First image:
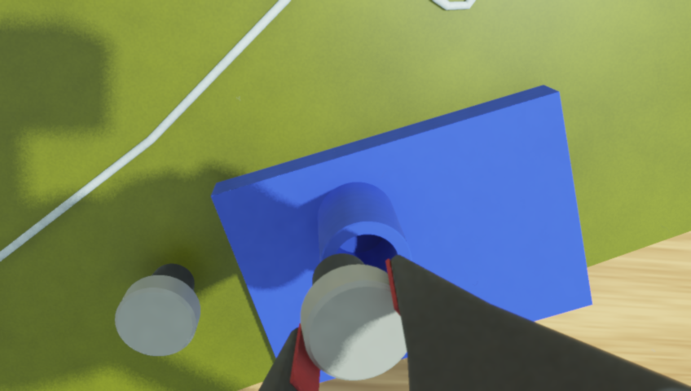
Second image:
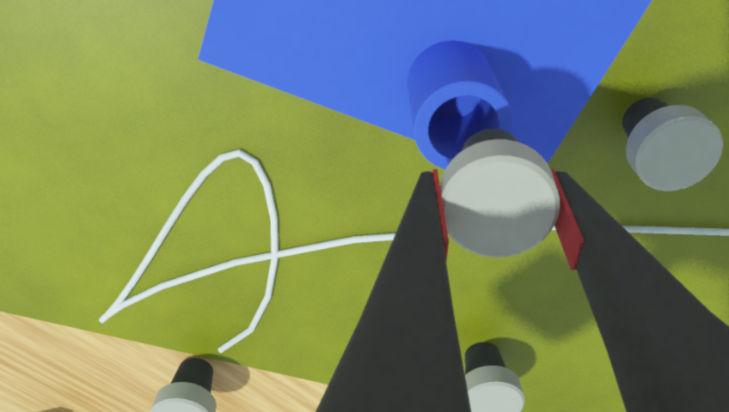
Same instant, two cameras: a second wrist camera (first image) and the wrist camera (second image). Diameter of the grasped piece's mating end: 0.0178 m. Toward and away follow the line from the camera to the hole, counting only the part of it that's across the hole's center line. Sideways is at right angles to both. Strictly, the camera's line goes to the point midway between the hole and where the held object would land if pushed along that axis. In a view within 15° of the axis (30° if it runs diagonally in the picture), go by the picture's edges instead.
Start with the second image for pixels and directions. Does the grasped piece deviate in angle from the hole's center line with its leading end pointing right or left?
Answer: right
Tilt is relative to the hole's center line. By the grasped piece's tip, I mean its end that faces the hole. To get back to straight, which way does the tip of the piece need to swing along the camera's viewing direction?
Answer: Toward the camera
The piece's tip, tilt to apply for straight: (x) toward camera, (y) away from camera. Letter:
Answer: x
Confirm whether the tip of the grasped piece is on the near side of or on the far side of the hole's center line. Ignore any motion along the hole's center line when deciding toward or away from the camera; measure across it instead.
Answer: far side
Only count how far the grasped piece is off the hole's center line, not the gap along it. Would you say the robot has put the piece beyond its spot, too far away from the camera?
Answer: Yes
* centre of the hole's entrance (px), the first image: [366, 264]
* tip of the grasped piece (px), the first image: [340, 279]
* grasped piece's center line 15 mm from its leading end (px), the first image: [351, 307]
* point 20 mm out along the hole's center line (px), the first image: [374, 302]
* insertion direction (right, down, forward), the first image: [-0.07, -0.35, 0.94]
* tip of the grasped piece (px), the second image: [491, 156]
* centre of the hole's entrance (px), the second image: [463, 128]
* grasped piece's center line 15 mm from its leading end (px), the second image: [495, 184]
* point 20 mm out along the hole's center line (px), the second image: [475, 166]
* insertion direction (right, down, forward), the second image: [0.00, -0.54, 0.84]
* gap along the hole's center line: 6.9 mm
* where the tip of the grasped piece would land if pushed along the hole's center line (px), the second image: [486, 143]
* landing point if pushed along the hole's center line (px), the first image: [338, 267]
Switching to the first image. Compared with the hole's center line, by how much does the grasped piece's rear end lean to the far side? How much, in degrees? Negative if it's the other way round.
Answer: -1
